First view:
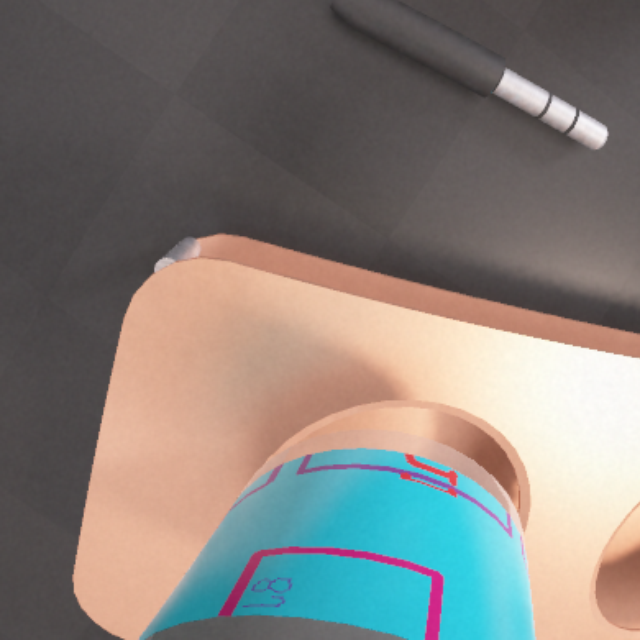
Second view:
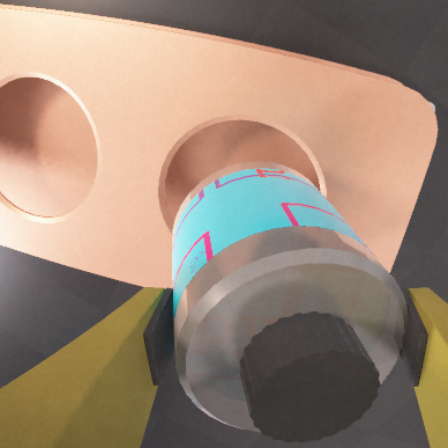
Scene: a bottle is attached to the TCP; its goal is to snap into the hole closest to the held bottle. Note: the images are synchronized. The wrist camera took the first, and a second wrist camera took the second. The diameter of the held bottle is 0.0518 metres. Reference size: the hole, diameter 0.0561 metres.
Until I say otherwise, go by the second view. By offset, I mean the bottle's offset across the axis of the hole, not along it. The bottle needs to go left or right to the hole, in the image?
Left
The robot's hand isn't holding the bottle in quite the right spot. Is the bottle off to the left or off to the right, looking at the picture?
It's off to the right.
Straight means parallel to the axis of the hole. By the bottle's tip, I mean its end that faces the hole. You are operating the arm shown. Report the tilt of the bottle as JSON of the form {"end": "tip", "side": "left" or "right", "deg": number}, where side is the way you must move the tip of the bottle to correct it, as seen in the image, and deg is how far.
{"end": "tip", "side": "right", "deg": 14}
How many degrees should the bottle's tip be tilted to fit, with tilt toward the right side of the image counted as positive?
14°
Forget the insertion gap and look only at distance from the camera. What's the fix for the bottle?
Move it toward the camera.
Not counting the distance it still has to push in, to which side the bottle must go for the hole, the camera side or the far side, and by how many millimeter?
To the camera side, 5.1 mm.
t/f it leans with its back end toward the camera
true
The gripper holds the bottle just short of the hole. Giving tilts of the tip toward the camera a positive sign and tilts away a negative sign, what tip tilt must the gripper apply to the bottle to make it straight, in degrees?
+3°
